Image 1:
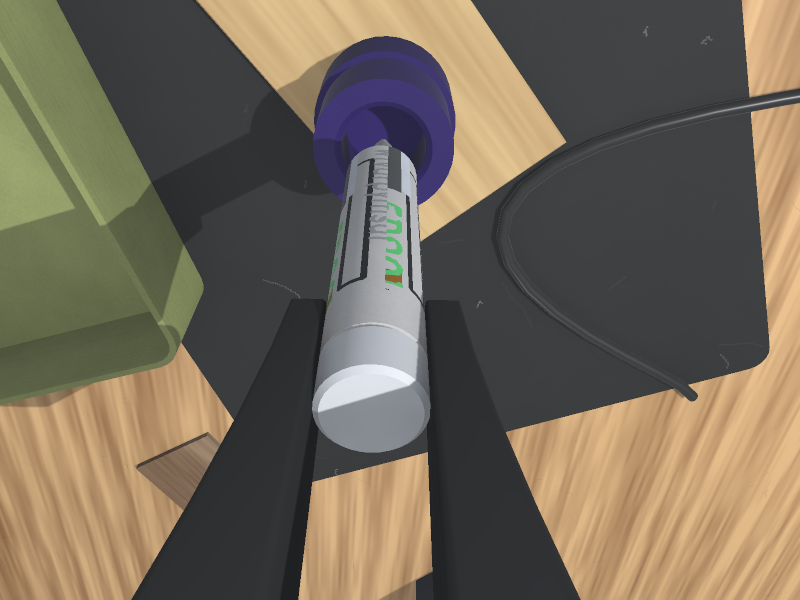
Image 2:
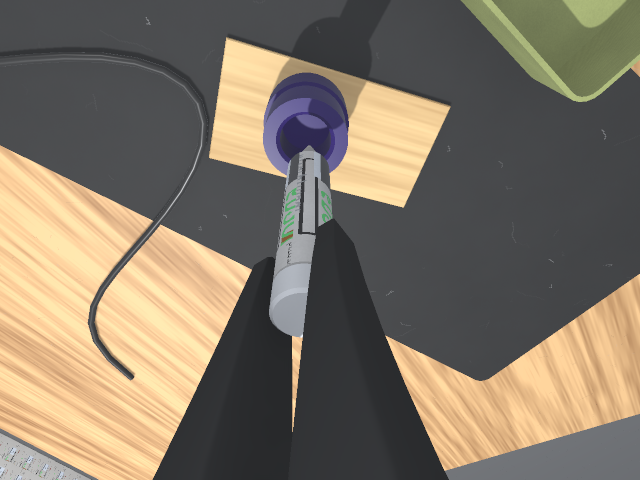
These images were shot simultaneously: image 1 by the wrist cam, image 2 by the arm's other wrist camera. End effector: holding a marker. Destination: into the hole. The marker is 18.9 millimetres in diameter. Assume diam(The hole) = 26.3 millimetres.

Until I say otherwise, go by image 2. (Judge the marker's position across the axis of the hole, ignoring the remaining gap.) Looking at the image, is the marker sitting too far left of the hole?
No
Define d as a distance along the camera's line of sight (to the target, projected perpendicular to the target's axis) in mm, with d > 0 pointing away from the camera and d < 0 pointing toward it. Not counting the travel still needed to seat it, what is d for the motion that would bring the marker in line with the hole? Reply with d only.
-2.4
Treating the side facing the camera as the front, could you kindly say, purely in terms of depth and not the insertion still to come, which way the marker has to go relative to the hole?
Toward the front
